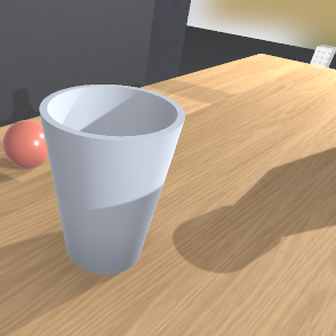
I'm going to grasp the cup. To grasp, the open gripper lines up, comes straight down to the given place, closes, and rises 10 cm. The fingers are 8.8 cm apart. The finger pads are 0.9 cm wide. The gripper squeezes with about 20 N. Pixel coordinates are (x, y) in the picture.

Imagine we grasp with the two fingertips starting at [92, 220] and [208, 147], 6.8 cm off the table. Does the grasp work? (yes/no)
no
